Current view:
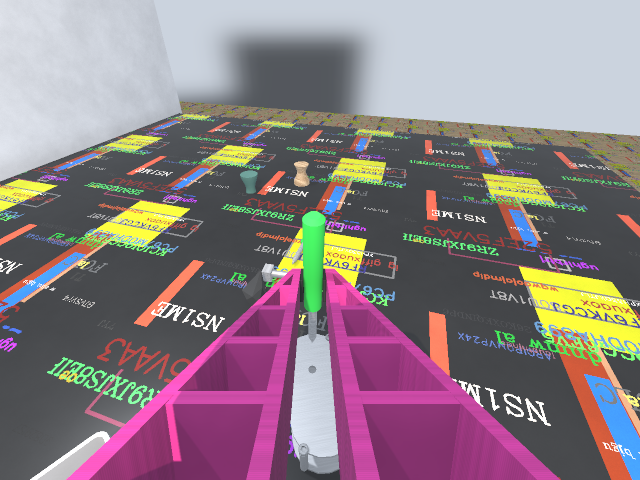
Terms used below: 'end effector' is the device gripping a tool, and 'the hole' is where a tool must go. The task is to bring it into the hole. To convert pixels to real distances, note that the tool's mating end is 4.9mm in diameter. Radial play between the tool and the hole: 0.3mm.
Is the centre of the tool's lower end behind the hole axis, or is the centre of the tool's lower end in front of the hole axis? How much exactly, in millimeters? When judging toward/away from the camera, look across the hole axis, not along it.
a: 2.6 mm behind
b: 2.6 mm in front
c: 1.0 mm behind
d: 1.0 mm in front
a
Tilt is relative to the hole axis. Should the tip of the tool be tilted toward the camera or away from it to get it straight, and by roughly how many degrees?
Toward the camera, 6°
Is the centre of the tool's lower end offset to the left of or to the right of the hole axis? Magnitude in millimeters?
Right, 0.1 mm
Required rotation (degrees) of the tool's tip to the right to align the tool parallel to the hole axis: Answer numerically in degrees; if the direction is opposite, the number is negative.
0
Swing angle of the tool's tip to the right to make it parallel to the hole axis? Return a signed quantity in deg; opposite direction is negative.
0
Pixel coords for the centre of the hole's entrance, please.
[312, 369]
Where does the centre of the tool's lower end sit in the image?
[312, 342]
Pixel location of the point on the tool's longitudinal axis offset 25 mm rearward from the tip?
[312, 320]
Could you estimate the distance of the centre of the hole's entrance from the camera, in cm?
21.9 cm
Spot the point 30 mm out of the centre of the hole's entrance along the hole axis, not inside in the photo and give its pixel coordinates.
[312, 343]
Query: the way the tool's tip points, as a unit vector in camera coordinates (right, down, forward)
[-0.01, 0.74, 0.67]
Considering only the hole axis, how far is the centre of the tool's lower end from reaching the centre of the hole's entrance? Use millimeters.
27.9 mm
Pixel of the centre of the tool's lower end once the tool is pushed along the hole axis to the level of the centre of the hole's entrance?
[312, 365]
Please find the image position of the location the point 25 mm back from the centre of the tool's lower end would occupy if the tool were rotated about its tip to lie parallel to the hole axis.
[312, 316]
